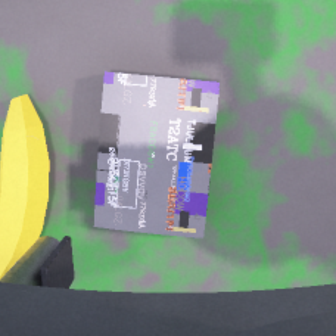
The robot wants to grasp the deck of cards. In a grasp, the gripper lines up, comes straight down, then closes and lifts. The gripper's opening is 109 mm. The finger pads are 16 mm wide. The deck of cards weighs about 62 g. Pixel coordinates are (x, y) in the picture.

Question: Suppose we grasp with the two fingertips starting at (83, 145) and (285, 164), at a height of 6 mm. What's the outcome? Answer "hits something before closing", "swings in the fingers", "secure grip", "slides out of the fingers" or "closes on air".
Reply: secure grip
